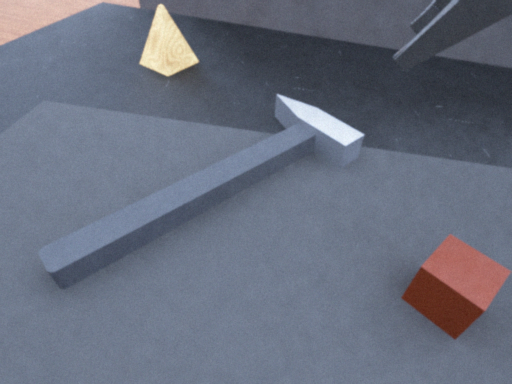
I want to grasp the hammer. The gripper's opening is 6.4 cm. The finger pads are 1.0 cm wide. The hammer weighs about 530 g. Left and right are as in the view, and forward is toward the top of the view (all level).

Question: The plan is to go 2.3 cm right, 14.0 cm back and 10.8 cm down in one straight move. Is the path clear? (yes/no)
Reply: no
